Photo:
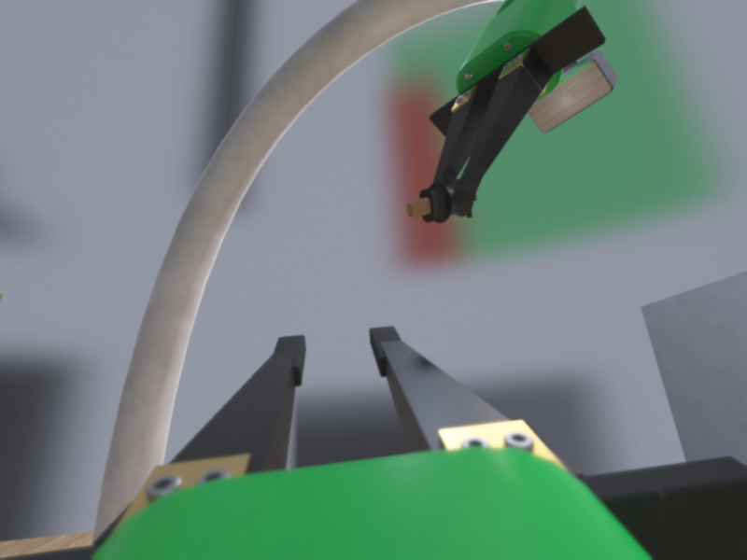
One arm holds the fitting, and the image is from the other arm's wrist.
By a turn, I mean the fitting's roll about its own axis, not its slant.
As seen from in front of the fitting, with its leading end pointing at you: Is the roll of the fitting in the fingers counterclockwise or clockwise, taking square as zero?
Clockwise
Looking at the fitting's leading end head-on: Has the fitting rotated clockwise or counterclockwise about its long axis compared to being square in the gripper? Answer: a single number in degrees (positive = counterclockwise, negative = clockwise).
-13
